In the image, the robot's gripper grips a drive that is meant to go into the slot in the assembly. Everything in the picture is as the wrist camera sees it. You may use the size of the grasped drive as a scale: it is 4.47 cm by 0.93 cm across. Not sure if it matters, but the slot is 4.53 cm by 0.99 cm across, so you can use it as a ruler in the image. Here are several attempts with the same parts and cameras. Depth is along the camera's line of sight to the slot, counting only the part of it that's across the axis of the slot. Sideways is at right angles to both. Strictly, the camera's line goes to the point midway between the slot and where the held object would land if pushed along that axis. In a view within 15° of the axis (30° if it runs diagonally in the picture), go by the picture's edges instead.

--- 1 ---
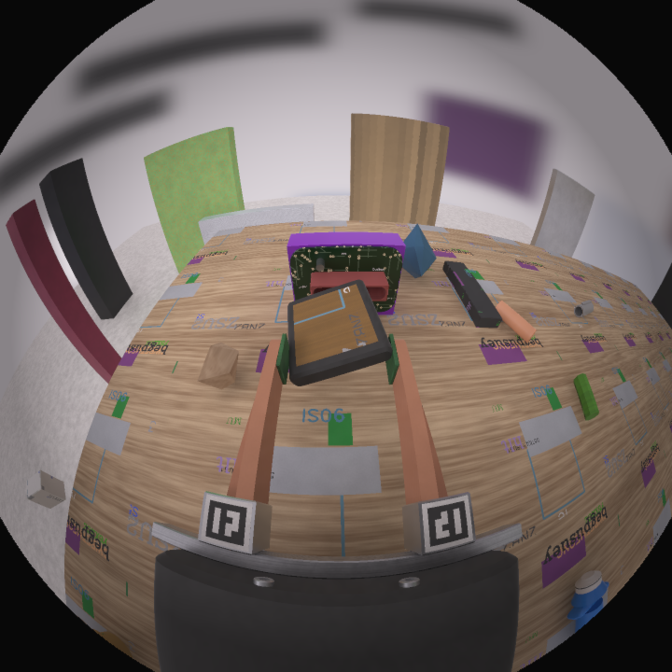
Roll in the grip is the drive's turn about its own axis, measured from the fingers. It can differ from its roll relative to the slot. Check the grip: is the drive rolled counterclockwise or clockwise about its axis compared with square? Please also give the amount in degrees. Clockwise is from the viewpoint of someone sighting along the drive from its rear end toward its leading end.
16 degrees counterclockwise
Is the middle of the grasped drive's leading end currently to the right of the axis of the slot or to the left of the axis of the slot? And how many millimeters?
14.2 mm left
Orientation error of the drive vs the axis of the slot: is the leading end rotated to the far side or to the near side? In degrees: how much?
0 degrees
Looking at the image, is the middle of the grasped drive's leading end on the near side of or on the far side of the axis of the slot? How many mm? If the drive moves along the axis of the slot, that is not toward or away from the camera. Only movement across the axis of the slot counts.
8.7 mm to the near side
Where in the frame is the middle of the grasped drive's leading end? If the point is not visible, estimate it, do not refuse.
(325, 295)
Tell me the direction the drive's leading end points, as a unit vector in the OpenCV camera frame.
[-0.16, -0.72, 0.68]
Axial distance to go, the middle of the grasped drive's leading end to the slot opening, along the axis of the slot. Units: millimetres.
12.2 mm

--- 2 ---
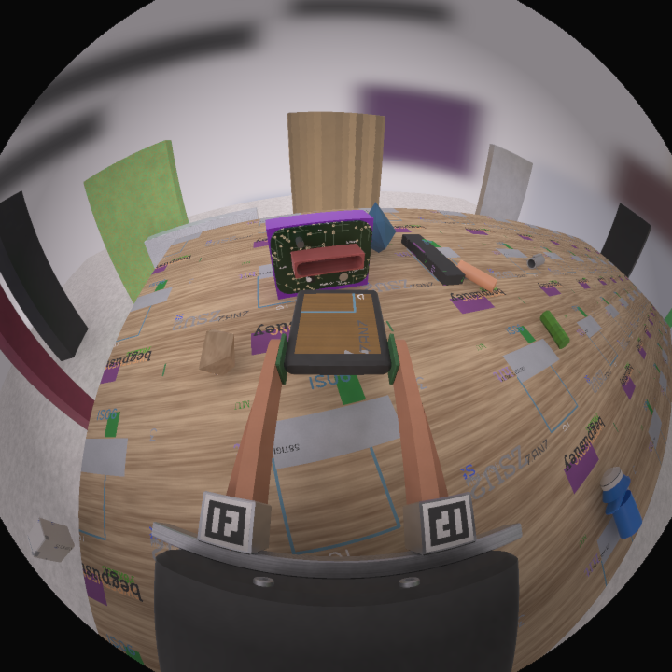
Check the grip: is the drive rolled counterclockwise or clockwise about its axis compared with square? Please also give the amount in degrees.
0 degrees
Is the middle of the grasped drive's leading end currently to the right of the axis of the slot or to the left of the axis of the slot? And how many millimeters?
4.4 mm left
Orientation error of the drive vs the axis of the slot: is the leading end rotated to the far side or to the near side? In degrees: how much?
7 degrees to the far side
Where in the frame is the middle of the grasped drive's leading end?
(337, 295)
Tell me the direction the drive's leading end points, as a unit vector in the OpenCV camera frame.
[0.01, -0.72, 0.69]
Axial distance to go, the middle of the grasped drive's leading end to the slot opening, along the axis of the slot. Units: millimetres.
32.9 mm

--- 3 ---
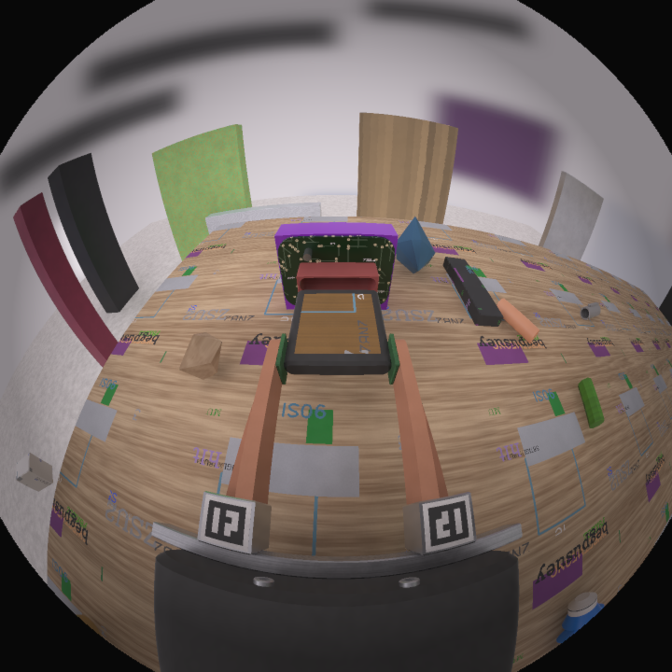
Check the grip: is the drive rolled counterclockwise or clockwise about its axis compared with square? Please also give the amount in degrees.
0 degrees
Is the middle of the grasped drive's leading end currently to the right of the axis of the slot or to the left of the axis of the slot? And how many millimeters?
0.0 mm
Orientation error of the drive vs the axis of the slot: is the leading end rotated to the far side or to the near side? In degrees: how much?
0 degrees
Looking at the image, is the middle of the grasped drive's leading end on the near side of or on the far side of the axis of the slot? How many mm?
0.0 mm
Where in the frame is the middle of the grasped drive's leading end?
(337, 295)
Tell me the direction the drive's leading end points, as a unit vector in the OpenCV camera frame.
[0.01, -0.72, 0.69]
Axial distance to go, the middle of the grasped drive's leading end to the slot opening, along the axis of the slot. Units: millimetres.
10.4 mm
